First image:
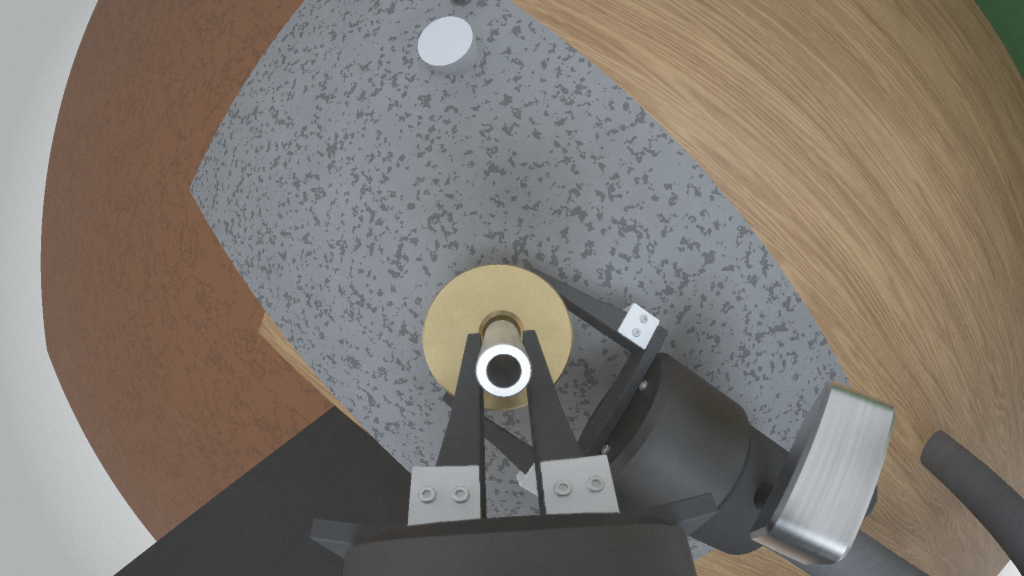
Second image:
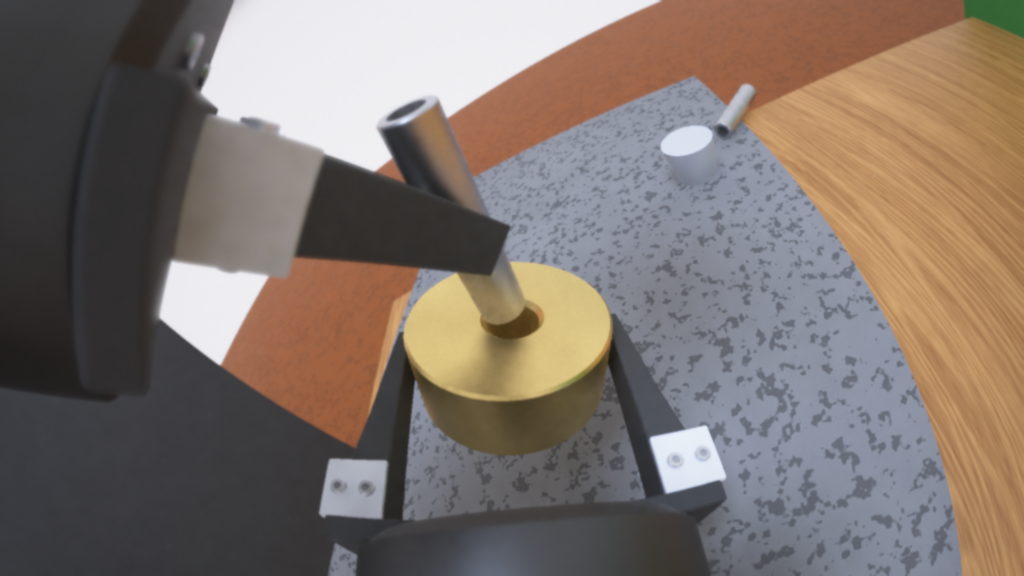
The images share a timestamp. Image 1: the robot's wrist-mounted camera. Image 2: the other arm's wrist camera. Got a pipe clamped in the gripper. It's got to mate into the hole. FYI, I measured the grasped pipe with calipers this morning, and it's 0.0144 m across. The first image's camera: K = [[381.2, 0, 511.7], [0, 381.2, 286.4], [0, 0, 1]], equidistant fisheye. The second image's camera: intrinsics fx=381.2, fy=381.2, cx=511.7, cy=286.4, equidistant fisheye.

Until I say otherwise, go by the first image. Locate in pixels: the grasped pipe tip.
(501, 337)
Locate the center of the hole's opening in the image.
(501, 332)
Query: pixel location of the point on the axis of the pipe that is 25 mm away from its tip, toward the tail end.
(502, 346)
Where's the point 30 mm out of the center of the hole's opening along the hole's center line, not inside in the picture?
(501, 316)
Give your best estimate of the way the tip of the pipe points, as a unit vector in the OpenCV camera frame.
[-0.04, 0.00, 1.00]
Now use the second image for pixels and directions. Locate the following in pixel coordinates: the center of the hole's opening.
(512, 317)
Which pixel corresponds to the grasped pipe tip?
(502, 305)
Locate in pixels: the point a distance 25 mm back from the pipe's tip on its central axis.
(472, 245)
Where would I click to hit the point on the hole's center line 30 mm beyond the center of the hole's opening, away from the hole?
(506, 232)
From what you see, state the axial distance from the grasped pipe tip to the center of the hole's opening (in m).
0.0066
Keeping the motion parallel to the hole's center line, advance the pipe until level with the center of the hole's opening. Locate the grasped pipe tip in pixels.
(504, 321)
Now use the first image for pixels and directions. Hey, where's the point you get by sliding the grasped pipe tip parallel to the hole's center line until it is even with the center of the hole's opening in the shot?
(501, 339)
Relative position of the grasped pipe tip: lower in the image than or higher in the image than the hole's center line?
Lower
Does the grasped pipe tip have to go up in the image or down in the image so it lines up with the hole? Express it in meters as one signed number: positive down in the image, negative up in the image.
-0.0032
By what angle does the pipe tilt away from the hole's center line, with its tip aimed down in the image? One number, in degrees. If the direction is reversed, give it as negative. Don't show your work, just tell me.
-18.5
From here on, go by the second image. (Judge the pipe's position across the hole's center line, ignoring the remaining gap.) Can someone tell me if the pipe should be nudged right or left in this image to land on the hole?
It should be nudged right.
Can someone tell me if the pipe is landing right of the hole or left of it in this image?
It's landing left of it.
